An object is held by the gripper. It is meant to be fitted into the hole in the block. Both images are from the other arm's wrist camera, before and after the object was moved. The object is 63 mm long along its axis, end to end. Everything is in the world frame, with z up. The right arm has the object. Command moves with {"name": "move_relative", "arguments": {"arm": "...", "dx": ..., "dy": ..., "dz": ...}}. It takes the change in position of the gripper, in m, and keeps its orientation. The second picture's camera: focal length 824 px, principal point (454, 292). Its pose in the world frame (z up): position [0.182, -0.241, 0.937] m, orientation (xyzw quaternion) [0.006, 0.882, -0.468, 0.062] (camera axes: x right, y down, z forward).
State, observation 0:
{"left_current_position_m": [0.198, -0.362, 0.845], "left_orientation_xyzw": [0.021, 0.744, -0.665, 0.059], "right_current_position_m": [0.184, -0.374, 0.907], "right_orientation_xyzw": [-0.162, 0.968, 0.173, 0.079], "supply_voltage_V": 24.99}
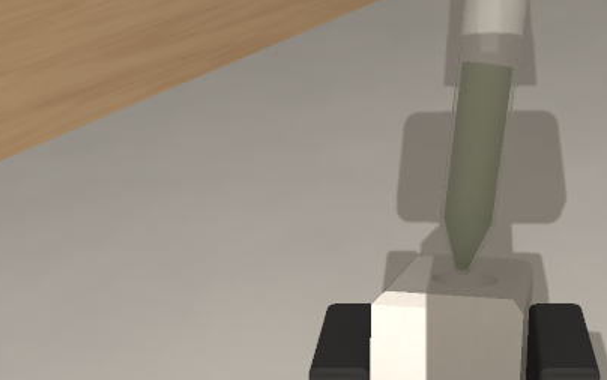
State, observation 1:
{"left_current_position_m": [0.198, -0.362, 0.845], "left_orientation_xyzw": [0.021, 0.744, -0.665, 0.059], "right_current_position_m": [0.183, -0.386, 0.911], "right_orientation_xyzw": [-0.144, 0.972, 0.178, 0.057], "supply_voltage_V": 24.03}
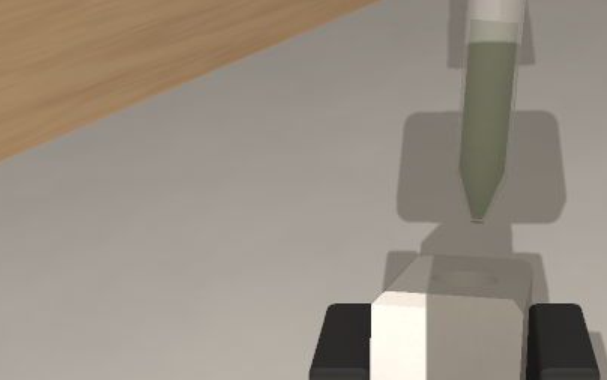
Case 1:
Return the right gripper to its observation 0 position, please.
{"name": "move_relative", "arguments": {"arm": "right", "dx": 0.001, "dy": 0.012, "dz": -0.004}}
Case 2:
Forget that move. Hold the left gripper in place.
{"name": "move_relative", "arguments": {"arm": "left", "dx": 0.000, "dy": 0.000, "dz": 0.000}}
